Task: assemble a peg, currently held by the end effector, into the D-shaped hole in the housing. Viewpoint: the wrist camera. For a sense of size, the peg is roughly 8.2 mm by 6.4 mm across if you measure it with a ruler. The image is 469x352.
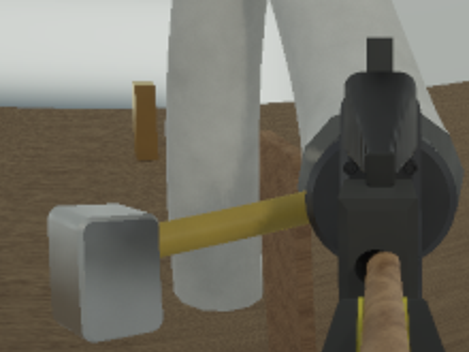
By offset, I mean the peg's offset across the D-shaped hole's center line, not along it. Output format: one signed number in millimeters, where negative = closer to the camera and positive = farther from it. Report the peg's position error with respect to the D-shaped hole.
-1.3
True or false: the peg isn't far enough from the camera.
True
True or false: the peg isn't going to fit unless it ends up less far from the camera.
False
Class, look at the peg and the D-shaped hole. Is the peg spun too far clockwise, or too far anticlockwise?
clockwise
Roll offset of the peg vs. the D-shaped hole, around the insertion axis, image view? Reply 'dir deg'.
cw 11
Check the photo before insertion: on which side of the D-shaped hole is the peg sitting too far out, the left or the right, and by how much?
The right, 2.2 mm
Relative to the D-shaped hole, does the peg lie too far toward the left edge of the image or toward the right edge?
It lies too far toward the right edge.
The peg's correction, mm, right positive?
-2.2 mm
